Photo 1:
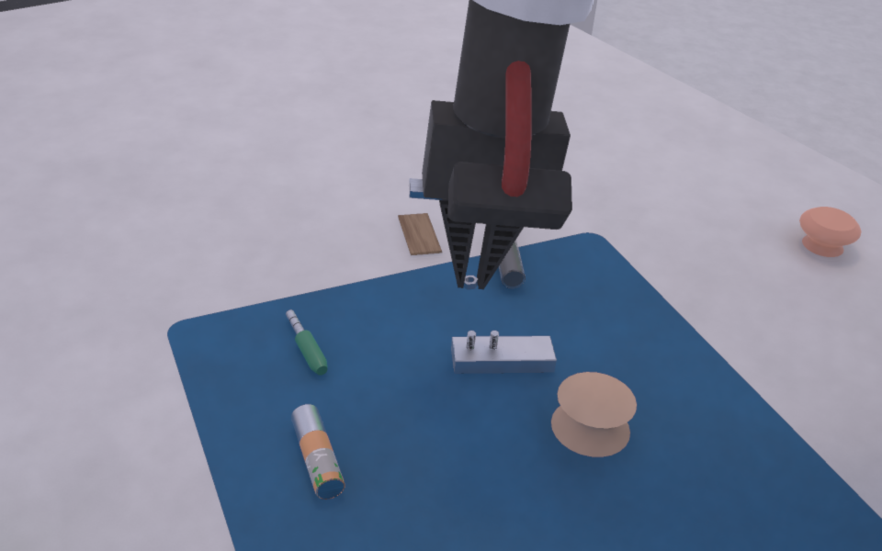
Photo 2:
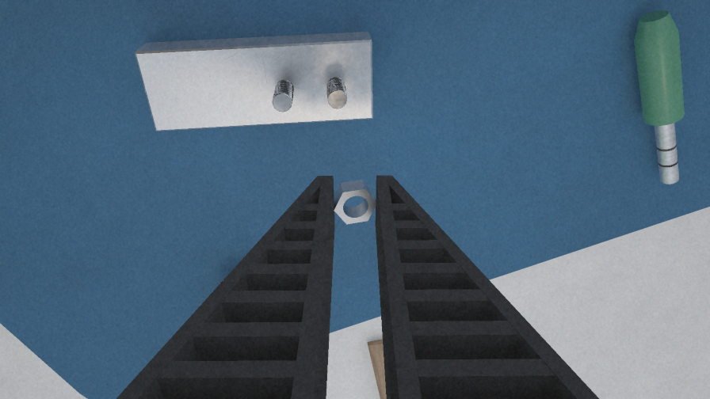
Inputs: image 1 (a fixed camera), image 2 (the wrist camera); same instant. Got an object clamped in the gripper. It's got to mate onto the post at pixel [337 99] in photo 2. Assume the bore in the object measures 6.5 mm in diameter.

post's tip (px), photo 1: [471, 333]
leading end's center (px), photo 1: [470, 285]
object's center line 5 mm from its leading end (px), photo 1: [469, 279]
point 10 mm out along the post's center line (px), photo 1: [473, 322]
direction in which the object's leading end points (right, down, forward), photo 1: [0.04, 0.80, 0.61]
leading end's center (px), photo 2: [352, 196]
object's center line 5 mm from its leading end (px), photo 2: [355, 206]
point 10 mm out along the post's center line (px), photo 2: [338, 111]
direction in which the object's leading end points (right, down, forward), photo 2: [-0.16, -0.51, 0.84]
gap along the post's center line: 30 mm
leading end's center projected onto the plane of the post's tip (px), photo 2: [346, 147]
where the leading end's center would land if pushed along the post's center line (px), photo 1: [466, 318]
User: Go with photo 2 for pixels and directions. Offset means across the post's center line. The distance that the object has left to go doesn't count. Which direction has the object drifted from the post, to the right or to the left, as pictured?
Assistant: It has drifted to the right.
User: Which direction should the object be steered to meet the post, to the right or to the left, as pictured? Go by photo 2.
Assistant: It should be steered to the left.
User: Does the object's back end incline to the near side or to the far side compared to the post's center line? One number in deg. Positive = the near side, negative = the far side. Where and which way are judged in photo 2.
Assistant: -1
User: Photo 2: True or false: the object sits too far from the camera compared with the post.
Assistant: True
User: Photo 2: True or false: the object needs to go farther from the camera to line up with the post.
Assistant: False
